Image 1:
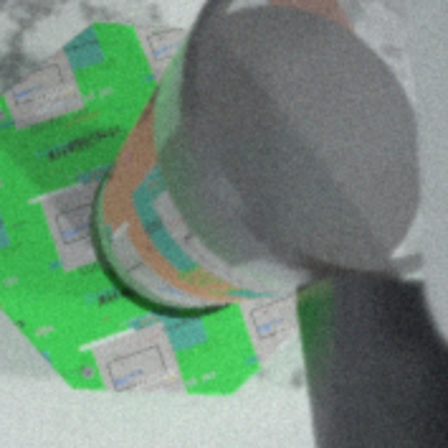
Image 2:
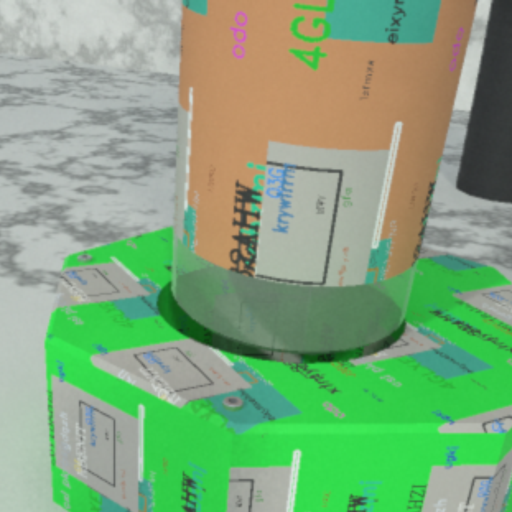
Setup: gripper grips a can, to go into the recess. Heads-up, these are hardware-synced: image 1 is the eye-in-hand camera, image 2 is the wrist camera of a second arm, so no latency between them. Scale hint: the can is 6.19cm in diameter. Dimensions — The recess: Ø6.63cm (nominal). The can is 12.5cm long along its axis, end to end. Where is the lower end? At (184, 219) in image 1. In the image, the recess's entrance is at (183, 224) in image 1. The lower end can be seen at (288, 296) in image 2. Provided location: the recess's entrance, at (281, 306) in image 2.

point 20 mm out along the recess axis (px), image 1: (192, 214)
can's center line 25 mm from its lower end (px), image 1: (203, 205)
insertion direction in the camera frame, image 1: [-0.05, 0.03, 1.00]
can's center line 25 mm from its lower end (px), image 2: (299, 206)
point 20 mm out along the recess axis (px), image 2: (288, 233)
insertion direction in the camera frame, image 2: [-0.07, 0.88, 0.47]
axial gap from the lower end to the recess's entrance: 2.8 mm
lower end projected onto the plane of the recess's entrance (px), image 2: (286, 306)
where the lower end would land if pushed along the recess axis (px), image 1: (183, 220)

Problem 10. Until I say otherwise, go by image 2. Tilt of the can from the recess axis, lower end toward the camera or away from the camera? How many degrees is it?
5° away

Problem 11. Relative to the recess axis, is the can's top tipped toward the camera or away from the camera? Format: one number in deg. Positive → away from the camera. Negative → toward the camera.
-5

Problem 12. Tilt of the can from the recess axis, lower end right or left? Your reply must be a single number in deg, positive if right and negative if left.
-1

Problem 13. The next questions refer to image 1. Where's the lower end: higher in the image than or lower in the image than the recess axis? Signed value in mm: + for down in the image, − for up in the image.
-1.6
